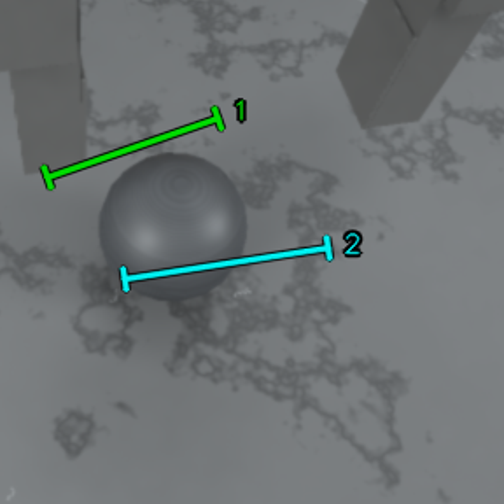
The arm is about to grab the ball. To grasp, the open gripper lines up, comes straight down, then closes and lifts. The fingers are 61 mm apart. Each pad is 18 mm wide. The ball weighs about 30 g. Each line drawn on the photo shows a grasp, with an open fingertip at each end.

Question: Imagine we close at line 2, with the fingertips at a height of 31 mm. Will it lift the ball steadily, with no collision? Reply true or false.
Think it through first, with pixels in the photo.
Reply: Open fingertips: (124, 279) and (328, 248)
Way in: clear.
The fingers overlap it by 12 mm from their tips.
They meet a corner or a slope.
That's too steep for friction to hold.
Answer: false
